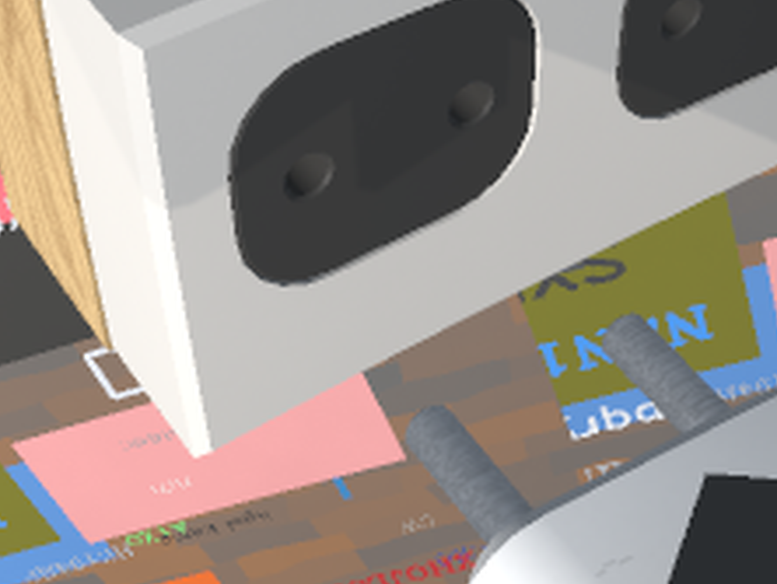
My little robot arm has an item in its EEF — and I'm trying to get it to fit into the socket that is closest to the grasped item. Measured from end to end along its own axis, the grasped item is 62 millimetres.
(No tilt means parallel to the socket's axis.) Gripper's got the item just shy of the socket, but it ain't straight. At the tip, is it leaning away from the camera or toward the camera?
Away
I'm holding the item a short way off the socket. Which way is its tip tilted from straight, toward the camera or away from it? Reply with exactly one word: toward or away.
away
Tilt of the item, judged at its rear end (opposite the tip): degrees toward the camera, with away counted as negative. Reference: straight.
4°
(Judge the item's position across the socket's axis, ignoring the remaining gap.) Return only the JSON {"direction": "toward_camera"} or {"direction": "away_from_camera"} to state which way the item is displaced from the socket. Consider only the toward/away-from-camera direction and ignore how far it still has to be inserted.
{"direction": "toward_camera"}
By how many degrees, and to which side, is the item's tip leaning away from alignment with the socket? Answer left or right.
2 degrees, right
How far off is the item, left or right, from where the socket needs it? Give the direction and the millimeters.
6.1 mm left
